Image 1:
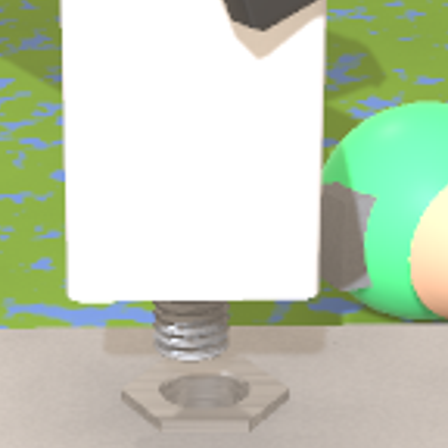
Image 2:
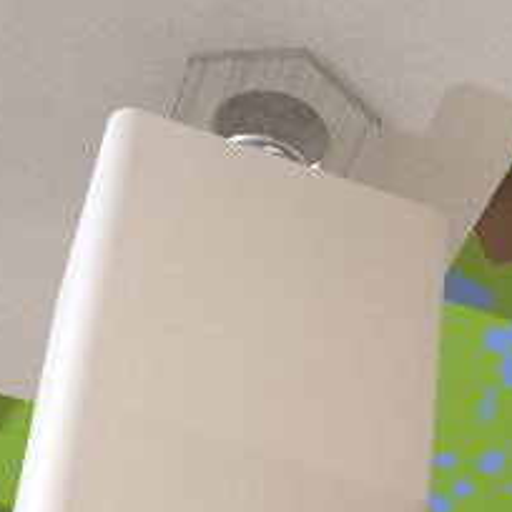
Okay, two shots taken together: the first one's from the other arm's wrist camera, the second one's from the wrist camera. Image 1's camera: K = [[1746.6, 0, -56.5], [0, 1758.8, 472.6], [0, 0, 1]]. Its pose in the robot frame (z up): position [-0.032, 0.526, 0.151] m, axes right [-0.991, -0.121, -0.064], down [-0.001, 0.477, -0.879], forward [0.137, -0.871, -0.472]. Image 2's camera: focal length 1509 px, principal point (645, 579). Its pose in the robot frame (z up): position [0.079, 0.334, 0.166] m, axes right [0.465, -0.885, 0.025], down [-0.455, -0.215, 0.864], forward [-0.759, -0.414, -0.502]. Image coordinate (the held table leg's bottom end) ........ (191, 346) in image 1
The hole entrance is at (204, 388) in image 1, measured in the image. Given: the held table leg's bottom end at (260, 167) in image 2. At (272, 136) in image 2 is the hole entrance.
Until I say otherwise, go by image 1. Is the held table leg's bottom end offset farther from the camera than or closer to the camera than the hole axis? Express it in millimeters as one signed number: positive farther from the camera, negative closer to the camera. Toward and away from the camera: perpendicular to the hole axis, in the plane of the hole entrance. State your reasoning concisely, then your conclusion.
Image 1: leading end at (191, 346), hole at (204, 388)
Image 2: leading end at (260, 167), hole at (272, 136)
Let g be the gap along the axis, d the offset away from image 1's camera, and s the offset to the right in image 1
s ≈ -1.8 mm
In image 1 it looks 5.4 mm out along the axis: 0.9 g + 0.43 d = 5.4
In image 2 it looks -0.7 mm across the axis (right is positive): 0.98 d - 0.18 s = -0.7
Solving: g = 6.5 mm, d = -1.0 mm
Answer: -1.0

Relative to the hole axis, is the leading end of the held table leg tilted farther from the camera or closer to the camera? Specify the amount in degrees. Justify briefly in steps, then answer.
If it were straight, the held table leg would be seen about 66° from end-on
It's seen about 66° from end-on
Its back end leans 66 - 66 = 0°
Answer: 0°
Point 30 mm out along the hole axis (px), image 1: (206, 170)
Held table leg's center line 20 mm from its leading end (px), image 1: (191, 200)
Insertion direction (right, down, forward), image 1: [0.06, 0.88, 0.47]
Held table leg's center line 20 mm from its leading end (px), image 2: (238, 326)
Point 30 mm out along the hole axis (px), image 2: (240, 370)
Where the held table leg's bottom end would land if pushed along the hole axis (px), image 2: (267, 120)
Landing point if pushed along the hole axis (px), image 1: (191, 391)
